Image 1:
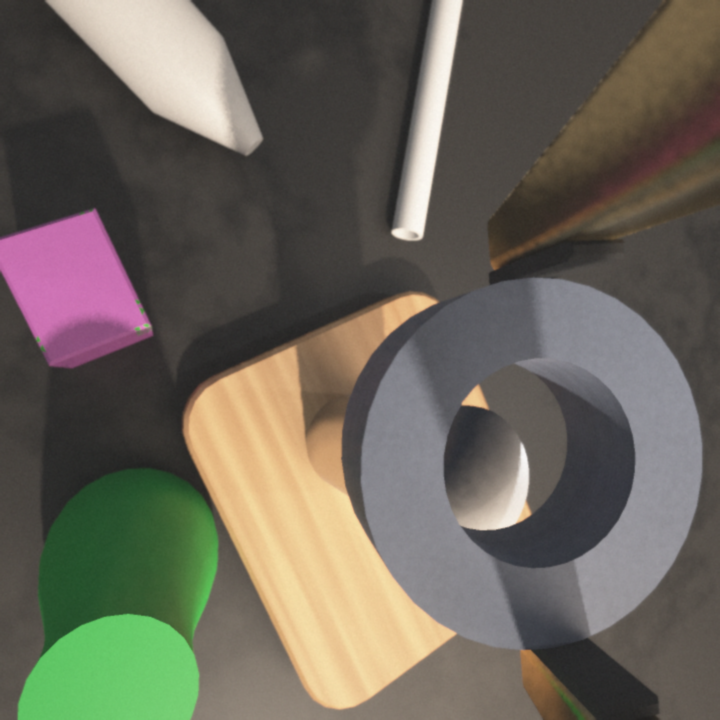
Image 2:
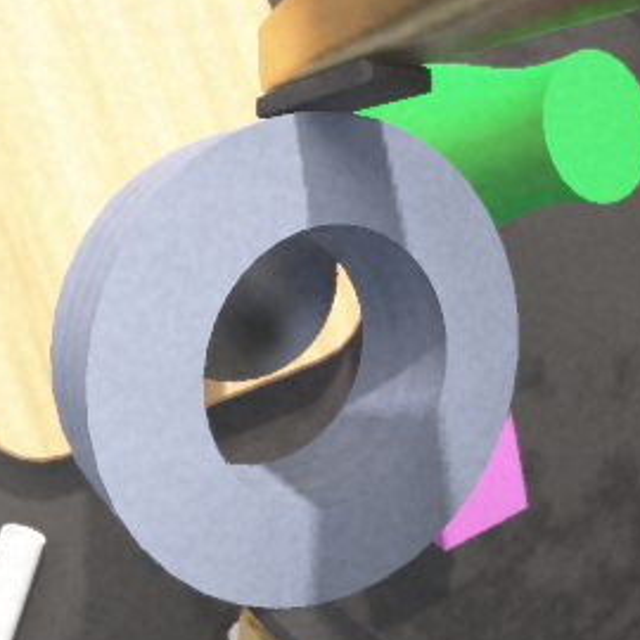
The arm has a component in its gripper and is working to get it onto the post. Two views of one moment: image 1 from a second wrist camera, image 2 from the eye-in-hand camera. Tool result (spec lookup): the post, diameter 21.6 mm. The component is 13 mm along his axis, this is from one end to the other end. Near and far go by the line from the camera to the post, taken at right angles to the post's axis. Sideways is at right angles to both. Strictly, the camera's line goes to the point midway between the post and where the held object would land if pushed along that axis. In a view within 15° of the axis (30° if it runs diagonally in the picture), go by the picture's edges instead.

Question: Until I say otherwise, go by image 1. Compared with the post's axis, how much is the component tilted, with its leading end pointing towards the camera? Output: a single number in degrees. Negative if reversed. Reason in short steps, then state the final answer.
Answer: Leading end at (489, 444)
10 mm back along its center line: (528, 457)
If it were straight, that would be at (541, 455)
The difference has a component of 11.4 px closer to the camera
At about 7.33 px/mm, that's 11.4 / 7.33 = 1.6 mm
Its tail end leans asin(1.6 / 10) = 9° that way, so its leading end points farther from the camera
Answer: -9
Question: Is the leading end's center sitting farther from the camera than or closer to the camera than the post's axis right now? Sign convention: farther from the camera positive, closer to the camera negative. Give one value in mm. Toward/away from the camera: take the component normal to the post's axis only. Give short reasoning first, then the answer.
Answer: Image 1: leading end at (489, 444), post at (466, 480)
Image 2: leading end at (261, 347), post at (238, 275)
Let g be the gap along the axis, d the offset away from image 1's camera, and s the offset downward in image 1
s ≈ -5.6 mm
In image 1 it looks 1.5 mm out along the axis: 0.55 g + 0.83 d + 0.05 s = 1.5
In image 2 it looks 3.7 mm out along the axis: 0.26 g - 0.95 d + 0.14 s = 3.7
Solving: g = 7.3 mm, d = -2.7 mm
Answer: -2.7
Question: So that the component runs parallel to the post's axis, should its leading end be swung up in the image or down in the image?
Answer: down
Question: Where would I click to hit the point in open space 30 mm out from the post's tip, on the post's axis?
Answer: (646, 541)
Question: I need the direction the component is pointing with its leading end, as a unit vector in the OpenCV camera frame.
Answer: [-0.19, 0.01, 0.98]
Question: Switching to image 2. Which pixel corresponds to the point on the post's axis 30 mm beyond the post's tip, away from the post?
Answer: (358, 303)
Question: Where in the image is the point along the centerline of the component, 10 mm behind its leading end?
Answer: (316, 364)
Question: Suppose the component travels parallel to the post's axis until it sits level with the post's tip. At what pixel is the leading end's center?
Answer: (241, 336)
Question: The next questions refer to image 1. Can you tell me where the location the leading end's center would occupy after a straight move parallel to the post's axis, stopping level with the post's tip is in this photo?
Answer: (460, 438)
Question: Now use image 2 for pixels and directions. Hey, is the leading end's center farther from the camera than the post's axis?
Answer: yes
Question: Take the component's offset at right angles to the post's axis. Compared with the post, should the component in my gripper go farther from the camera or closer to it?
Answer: It should go closer to the camera.
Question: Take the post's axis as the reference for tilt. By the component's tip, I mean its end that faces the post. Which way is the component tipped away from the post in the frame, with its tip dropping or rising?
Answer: dropping
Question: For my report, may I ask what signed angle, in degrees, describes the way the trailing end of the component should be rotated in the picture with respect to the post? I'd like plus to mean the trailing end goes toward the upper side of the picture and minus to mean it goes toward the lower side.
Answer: -4°
